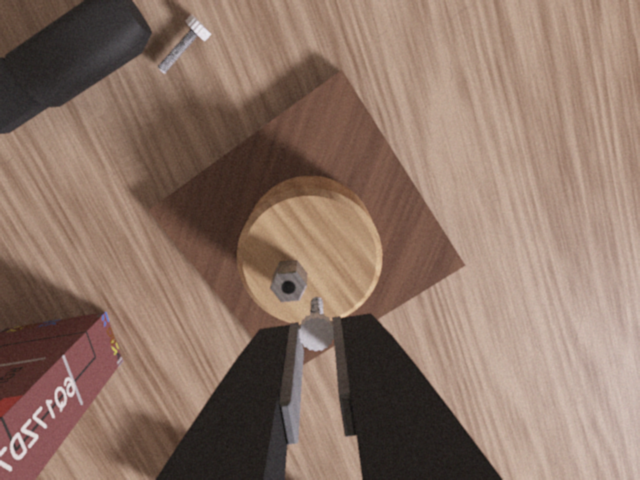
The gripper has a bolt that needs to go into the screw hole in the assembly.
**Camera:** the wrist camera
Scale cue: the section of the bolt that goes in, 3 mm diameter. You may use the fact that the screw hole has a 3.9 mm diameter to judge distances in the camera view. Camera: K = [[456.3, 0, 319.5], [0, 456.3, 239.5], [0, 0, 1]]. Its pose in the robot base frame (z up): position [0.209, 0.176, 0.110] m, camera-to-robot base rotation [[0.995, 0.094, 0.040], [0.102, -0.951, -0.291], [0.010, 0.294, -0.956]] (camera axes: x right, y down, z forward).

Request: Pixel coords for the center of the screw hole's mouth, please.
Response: [288, 287]

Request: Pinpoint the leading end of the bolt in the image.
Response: [316, 302]

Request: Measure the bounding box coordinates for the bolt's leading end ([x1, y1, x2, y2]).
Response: [310, 296, 323, 308]

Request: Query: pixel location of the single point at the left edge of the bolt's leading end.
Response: [310, 301]

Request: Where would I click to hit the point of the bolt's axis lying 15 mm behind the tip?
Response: [316, 328]

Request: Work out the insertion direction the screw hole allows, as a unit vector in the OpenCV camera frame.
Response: [-0.01, -0.29, 0.96]

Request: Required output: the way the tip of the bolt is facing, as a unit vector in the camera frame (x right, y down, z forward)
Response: [-0.01, -0.23, 0.97]

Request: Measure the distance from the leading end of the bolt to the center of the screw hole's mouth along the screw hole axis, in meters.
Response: 0.012 m

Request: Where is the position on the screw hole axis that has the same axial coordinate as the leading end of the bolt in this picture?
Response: [285, 307]

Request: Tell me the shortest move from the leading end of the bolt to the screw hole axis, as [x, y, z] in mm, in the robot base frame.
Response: [-7.2, -1.9, 0.0]

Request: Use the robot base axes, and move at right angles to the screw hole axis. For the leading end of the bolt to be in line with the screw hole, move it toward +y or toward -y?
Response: -y

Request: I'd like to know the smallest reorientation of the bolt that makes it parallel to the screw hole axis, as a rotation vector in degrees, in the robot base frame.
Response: [4, 1, 0]

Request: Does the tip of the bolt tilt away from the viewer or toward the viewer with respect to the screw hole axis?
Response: away

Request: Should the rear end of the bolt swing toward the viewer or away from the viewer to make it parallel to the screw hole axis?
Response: away

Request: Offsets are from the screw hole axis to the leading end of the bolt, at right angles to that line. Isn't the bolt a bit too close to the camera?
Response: Yes

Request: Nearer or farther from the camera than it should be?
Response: nearer
